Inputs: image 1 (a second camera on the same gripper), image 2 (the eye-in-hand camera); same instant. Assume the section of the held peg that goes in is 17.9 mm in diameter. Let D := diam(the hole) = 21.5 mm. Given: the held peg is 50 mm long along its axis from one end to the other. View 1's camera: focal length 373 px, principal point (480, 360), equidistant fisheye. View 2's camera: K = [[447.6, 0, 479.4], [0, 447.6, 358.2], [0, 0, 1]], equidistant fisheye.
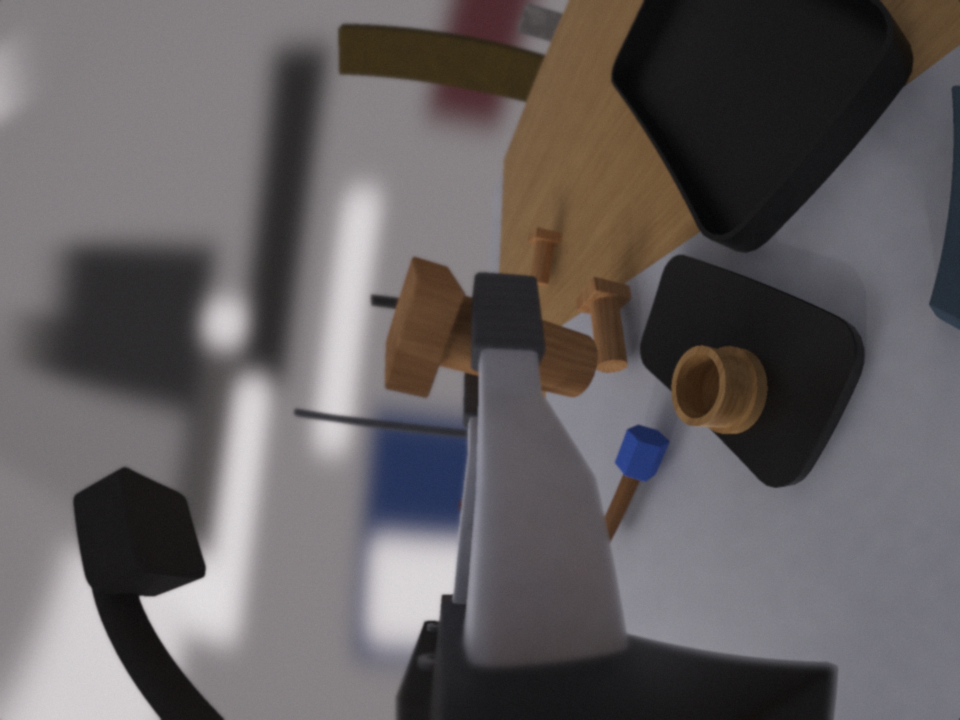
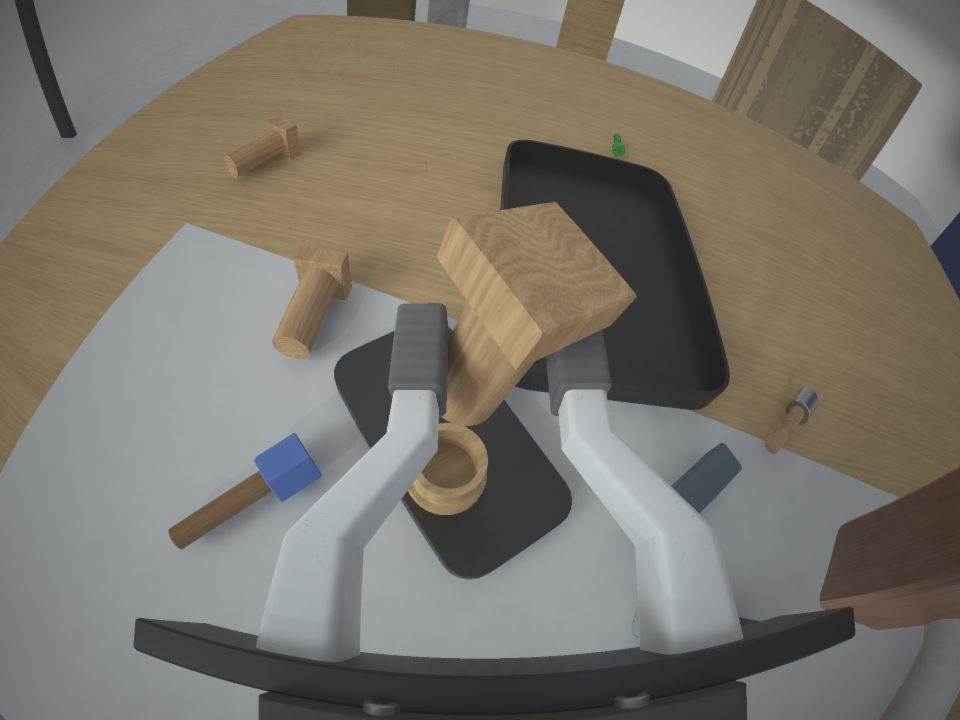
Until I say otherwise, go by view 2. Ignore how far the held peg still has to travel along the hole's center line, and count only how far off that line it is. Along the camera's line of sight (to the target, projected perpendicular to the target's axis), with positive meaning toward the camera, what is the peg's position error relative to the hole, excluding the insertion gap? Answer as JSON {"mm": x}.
{"mm": -1.3}
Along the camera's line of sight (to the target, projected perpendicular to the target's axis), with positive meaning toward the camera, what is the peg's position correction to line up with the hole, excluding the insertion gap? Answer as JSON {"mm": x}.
{"mm": 1.3}
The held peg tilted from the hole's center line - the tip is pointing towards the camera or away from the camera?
towards
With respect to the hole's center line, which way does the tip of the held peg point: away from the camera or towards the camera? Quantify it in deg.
towards, 3°
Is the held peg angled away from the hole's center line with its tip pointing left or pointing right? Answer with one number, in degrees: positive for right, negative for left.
-11
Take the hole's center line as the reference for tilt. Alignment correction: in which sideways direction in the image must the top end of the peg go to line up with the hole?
Left
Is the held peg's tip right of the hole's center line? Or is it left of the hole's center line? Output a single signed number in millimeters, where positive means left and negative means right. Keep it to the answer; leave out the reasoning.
0.3
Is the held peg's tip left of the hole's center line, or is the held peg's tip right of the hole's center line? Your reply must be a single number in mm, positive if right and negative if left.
-0.3
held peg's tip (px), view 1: (577, 365)
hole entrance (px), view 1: (696, 385)
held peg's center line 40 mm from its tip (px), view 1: (438, 326)
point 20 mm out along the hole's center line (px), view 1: (651, 379)
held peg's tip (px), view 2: (462, 393)
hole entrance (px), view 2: (449, 458)
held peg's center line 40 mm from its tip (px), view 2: (527, 292)
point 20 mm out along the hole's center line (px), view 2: (454, 436)
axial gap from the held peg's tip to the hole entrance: 45.6 mm
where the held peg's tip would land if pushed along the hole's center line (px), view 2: (449, 454)
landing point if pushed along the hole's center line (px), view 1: (695, 382)
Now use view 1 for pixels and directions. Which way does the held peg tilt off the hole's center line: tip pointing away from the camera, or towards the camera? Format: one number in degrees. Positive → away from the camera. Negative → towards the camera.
9
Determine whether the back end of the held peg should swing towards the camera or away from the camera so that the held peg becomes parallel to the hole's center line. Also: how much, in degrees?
away, 9°
